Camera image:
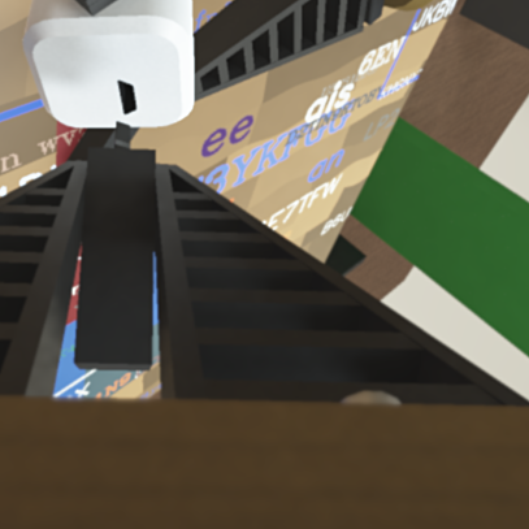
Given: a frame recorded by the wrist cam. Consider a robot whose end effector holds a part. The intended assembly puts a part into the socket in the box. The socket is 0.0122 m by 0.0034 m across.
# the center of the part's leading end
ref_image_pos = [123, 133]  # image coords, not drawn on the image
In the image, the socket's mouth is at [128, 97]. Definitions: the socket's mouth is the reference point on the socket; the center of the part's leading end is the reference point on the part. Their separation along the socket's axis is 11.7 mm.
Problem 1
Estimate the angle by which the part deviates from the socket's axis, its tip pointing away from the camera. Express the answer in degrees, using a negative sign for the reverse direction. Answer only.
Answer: -10
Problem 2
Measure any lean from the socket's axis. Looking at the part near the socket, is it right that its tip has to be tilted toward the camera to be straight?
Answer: No
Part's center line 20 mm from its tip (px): [119, 227]
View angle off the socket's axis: 51°
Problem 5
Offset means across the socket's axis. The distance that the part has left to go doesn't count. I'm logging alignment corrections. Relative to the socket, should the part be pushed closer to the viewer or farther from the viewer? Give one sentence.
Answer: It should be pushed farther from the viewer.
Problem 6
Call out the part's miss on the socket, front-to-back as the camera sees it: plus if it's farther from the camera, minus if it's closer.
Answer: -3 mm
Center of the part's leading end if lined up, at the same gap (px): [124, 140]
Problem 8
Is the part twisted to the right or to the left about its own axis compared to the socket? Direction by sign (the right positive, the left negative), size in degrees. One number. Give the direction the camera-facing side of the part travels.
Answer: 7
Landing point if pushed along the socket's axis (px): [126, 90]
